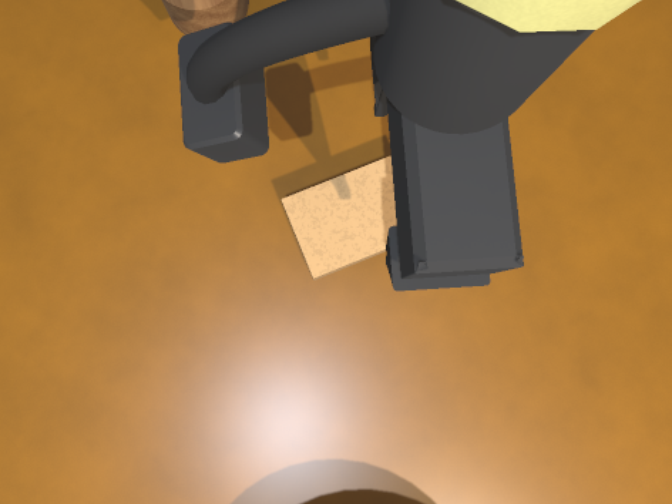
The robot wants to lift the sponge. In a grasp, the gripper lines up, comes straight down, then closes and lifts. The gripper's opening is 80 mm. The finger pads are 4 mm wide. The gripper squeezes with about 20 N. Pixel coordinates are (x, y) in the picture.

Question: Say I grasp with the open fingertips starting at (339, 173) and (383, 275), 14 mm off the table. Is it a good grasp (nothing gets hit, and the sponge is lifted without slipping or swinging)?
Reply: Yes
